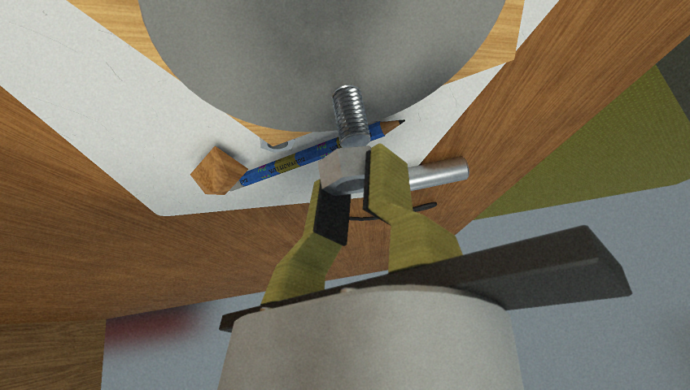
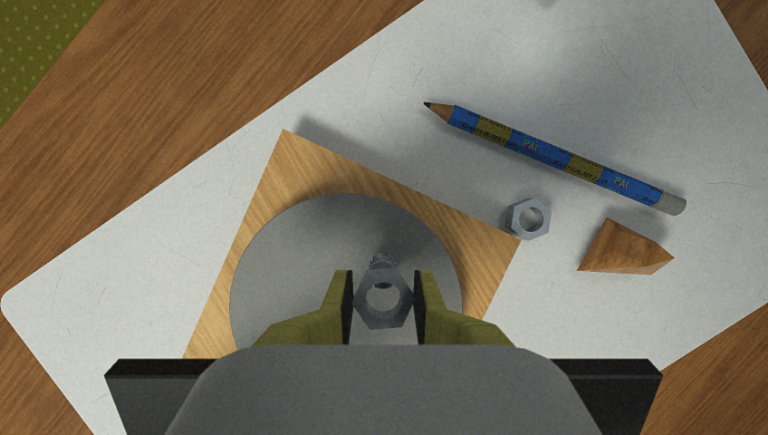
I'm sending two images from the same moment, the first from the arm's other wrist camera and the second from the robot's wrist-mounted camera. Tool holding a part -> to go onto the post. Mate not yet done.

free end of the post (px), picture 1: [355, 142]
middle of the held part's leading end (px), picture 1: [348, 158]
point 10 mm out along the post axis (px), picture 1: [360, 166]
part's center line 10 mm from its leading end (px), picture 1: [353, 184]
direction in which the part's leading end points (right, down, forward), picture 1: [-0.18, -0.95, 0.27]
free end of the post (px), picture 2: [382, 275]
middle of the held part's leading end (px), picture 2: [383, 294]
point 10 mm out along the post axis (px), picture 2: [382, 280]
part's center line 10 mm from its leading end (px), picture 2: [383, 300]
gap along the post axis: 7.9 mm
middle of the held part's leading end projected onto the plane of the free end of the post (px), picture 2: [383, 289]
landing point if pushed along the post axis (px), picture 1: [344, 139]
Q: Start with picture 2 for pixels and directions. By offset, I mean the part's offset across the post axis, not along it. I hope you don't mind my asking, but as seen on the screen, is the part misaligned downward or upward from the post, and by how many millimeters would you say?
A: Downward, 5.6 mm
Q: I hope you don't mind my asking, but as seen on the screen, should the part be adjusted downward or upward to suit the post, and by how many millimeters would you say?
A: Upward, 5.6 mm
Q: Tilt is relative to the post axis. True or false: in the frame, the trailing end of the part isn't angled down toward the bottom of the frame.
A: True
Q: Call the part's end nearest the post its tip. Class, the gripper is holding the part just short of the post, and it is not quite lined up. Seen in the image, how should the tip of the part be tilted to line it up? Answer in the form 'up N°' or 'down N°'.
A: up 3°
